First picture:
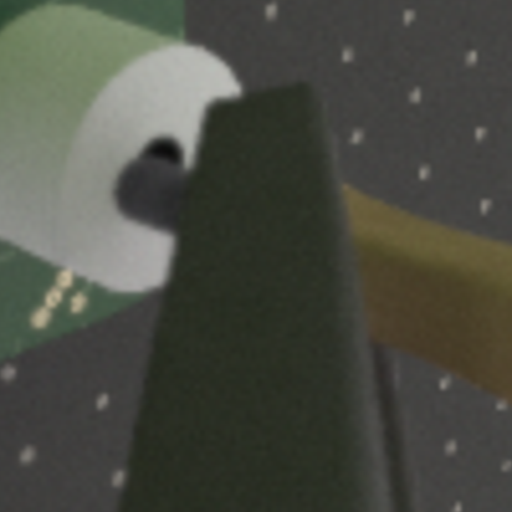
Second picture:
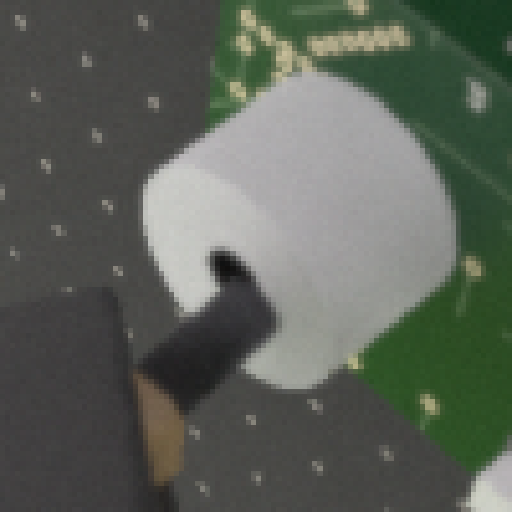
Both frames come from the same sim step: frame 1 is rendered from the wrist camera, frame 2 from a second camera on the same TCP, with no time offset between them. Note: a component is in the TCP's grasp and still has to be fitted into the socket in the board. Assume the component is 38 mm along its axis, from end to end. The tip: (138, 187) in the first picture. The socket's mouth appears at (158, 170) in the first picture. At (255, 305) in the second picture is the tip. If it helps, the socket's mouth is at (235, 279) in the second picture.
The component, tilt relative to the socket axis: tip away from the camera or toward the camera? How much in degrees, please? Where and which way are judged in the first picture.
away, 3.9°
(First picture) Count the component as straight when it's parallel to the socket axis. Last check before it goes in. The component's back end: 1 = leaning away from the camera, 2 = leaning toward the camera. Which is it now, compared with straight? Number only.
2
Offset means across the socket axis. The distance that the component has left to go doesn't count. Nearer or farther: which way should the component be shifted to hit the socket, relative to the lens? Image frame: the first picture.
Farther
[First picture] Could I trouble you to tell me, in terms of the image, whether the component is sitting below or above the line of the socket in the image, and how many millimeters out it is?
Below, 1.5 mm
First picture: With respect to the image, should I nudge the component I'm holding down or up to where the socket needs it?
up
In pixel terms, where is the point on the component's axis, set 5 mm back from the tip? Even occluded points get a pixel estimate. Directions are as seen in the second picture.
(199, 355)
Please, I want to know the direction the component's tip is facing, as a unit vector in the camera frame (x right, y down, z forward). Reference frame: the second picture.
[0.71, -0.62, 0.34]
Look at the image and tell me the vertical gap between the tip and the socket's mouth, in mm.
0.7 mm
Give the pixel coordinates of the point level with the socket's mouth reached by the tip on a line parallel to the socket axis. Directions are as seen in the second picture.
(262, 300)
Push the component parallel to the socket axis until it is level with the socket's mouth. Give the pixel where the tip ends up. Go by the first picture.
(131, 184)
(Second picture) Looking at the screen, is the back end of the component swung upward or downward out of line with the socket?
downward
